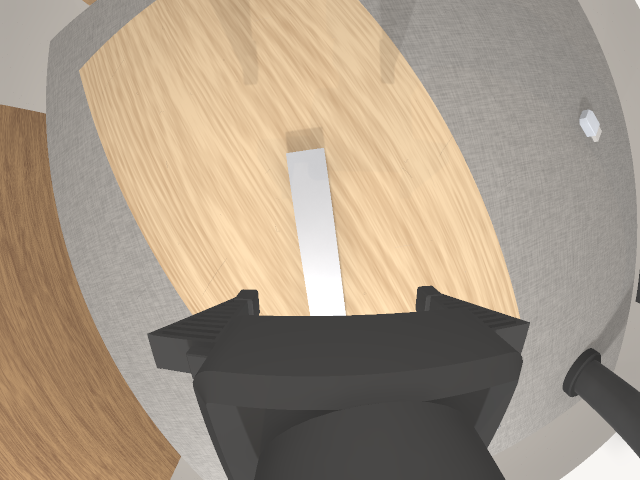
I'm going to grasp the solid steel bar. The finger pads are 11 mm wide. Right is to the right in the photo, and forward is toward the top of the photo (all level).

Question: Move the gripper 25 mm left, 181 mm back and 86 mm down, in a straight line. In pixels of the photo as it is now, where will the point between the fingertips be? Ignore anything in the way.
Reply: (305, 420)

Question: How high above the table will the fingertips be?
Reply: 19 mm

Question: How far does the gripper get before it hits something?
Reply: All the way
